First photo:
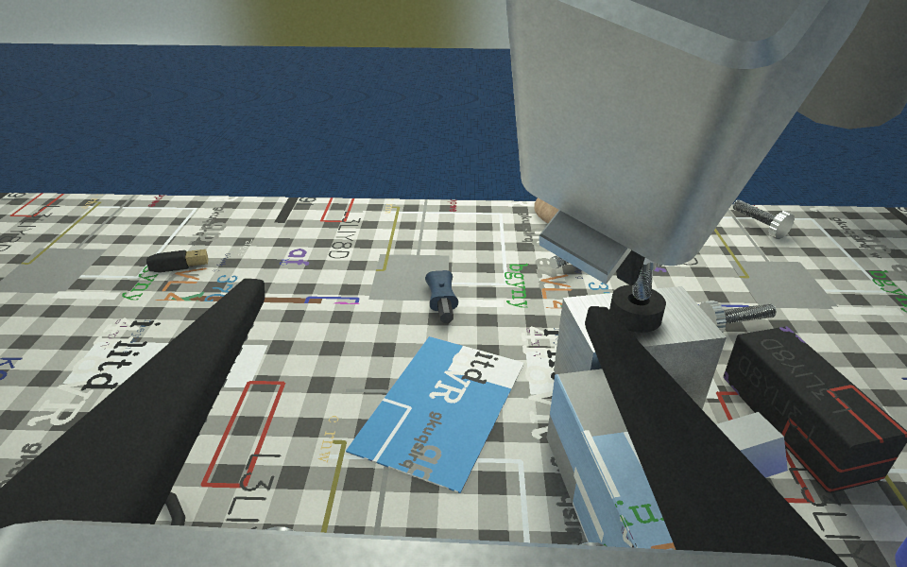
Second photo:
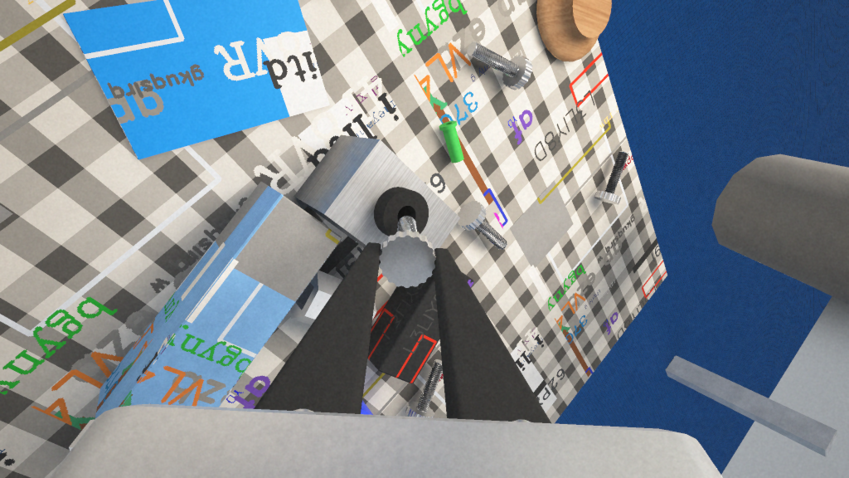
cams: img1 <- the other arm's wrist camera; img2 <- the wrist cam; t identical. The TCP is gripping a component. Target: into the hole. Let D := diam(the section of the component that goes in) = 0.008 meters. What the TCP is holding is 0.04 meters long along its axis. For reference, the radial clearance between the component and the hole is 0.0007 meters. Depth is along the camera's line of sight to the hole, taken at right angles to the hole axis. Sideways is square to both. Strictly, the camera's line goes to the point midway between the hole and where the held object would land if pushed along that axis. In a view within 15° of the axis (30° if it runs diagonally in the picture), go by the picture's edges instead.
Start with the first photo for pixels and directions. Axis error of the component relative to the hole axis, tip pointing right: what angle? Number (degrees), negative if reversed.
5
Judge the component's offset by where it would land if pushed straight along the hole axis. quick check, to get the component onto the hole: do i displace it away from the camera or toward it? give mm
away from the camera, 4.0 mm
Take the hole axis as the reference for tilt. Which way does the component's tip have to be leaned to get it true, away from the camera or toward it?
Toward
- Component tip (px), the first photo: [641, 292]
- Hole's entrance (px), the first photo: [638, 299]
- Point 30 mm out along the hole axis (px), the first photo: [651, 239]
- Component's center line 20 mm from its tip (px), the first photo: [642, 269]
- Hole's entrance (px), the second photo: [406, 216]
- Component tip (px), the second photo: [406, 224]
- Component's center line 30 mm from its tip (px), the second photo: [407, 251]
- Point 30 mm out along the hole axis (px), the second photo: [446, 232]
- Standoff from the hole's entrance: 6.4 mm
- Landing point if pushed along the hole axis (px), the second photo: [399, 221]
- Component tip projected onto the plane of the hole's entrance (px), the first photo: [639, 304]
